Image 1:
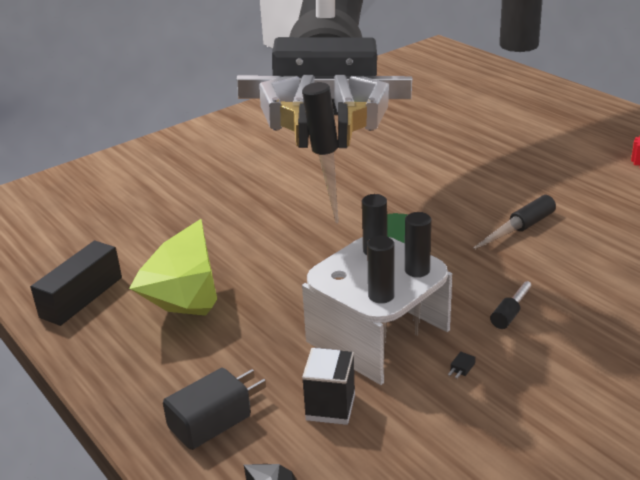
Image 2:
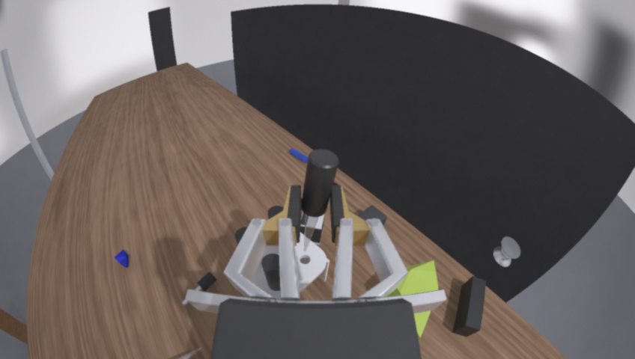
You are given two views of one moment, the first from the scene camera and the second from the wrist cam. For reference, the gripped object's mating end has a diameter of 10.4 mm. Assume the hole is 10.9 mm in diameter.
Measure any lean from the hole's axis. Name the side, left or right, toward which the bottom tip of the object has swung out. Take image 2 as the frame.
left
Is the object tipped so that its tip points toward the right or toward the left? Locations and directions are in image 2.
Its tip points toward the left.
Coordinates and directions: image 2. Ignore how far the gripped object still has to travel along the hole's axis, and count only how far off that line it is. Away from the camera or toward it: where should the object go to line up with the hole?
Away from it
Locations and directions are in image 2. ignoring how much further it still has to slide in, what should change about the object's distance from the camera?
make it farther
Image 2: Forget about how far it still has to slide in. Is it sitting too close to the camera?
Yes
